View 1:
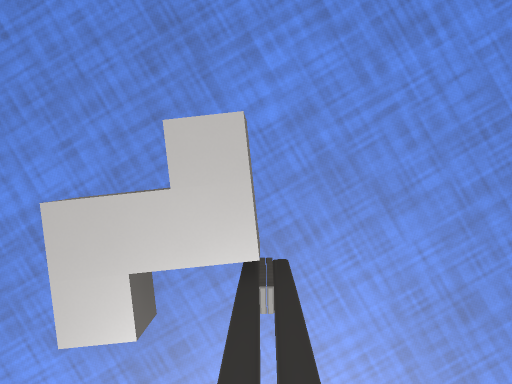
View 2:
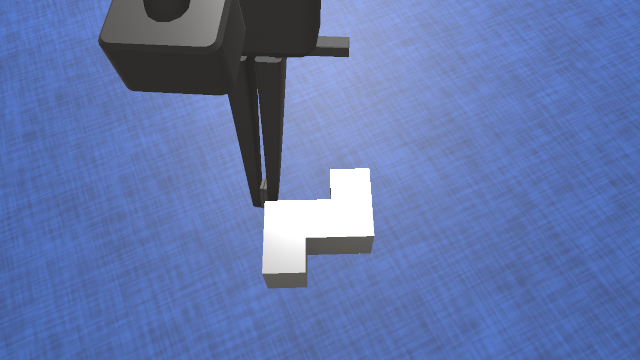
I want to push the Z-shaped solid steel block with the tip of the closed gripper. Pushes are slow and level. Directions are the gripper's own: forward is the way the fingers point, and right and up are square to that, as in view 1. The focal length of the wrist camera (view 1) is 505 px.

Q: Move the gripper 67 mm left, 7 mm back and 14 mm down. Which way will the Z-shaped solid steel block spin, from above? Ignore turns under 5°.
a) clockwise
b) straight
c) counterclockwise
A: a

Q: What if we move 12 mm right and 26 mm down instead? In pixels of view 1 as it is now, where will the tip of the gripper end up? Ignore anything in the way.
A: [296, 321]

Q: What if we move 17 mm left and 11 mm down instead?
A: [223, 294]

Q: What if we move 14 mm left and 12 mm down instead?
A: [230, 294]

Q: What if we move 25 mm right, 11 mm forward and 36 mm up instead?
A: [330, 171]
